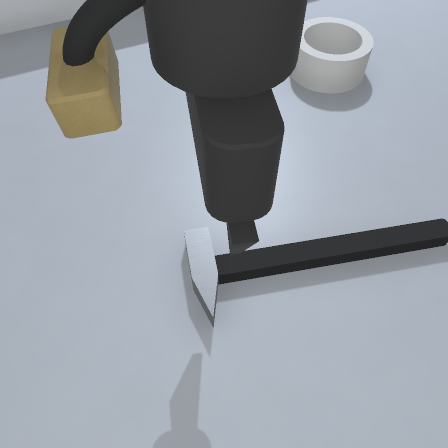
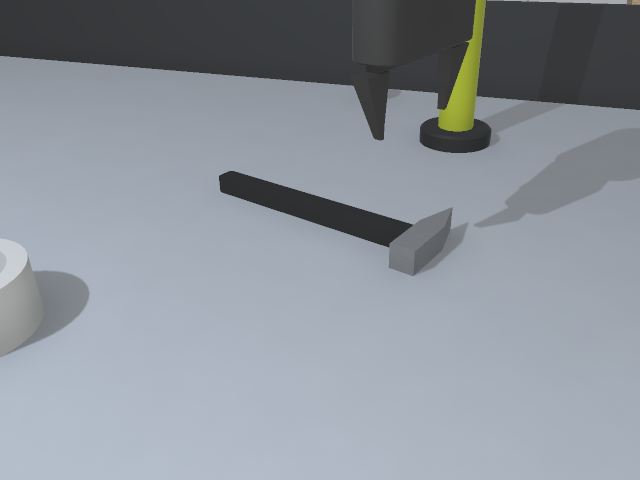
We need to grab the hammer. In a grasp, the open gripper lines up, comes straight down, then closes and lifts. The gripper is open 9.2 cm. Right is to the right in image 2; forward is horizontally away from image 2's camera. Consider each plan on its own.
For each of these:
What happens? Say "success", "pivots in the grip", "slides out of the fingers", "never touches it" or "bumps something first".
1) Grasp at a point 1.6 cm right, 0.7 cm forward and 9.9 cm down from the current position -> bumps something first
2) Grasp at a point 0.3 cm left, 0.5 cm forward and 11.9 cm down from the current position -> bumps something first
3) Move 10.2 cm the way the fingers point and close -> success
